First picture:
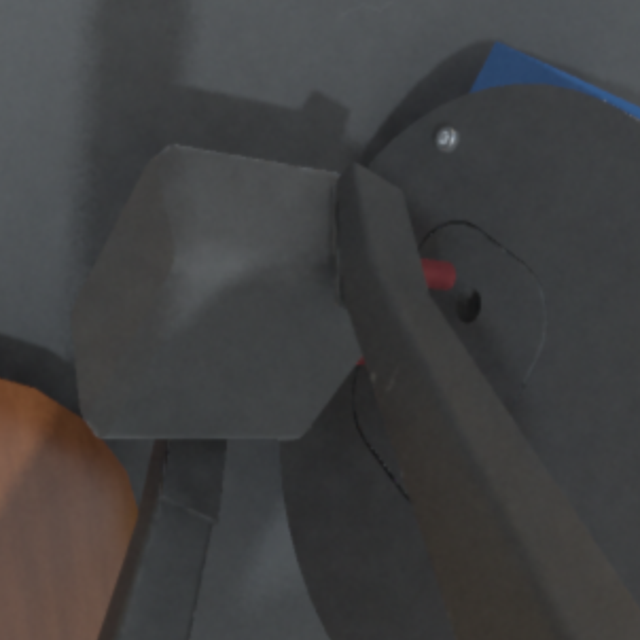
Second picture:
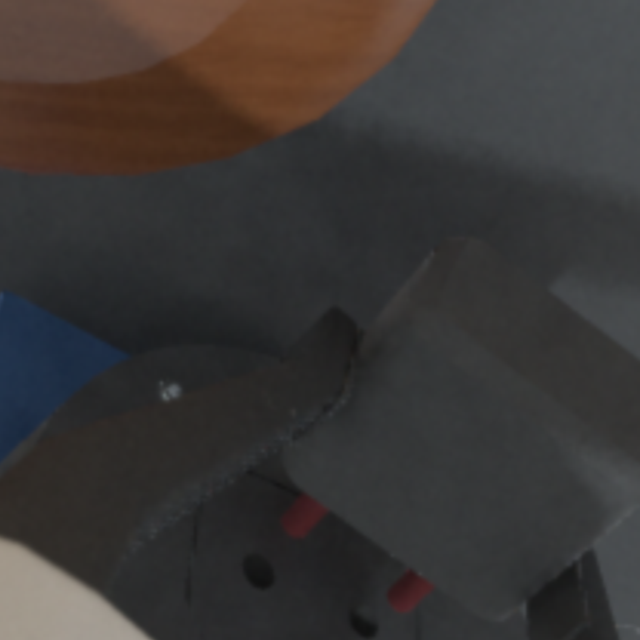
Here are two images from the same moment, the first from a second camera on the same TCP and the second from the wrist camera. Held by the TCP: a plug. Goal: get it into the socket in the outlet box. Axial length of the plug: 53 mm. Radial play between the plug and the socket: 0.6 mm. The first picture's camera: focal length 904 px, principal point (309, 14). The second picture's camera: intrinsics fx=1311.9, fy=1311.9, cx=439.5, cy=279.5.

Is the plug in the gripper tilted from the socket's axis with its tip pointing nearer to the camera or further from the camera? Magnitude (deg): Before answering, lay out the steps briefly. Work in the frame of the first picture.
If it were straight, the plug would be seen about 47° from end-on
It's seen about 51° from end-on
Its back end leans 51 - 47 = 4° further from the camera, so its tip points nearer to the camera
Answer: Nearer, 4°

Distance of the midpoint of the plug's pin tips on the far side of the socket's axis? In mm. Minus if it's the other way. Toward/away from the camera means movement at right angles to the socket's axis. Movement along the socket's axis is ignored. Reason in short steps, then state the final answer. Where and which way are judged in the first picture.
The first picture: tip at (419, 315), socket at (441, 357)
The second picture: tip at (345, 563), socket at (312, 596)
Let g be the gap along the axis, d the offset away from the first picture's camera, and s the offset downward in the first picture
s ≈ -5.4 mm
In the first picture it looks 4.7 mm out along the axis: 0.71 g + 0.71 d + 0.02 s = 4.7
In the second picture it looks -1.2 mm across the axis (down is positive): -0.9 d - 0.43 s = -1.2
Solving: g = 2.9 mm, d = 3.9 mm
Answer: 3.9

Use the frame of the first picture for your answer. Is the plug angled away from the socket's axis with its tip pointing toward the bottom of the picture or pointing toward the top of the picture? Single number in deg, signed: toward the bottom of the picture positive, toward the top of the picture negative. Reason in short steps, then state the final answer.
Tip at (419, 315)
50 mm back along its center line: (134, 290)
If it were straight, that would be at (157, 240)
The difference has a component of 53.7 px toward the bottom of the picture
At about 7.65 px/mm, that's 53.7 / 7.65 = 7.0 mm
Its back end leans asin(7.0 / 50) = 8° that way, so its tip points toward the top of the picture
Answer: -8

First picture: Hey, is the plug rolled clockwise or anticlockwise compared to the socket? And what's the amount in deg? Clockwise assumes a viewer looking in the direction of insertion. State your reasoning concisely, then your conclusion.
Across its tip, its midline runs from (414, 304) to (424, 325)
Matched to the socket, that would run from (412, 308) to (426, 322)
So it's rolled about 20° clockwise
Answer: Clockwise, 20°
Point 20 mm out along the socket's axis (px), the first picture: (347, 333)
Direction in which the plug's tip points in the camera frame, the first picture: [0.84, 0.23, 0.49]
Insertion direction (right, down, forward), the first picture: [0.78, 0.37, 0.51]
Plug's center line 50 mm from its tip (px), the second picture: (547, 360)
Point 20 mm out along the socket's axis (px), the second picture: (404, 532)
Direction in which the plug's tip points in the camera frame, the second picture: [-0.55, 0.63, 0.56]
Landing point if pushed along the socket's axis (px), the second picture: (333, 572)
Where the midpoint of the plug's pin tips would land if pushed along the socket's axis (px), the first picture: (431, 318)
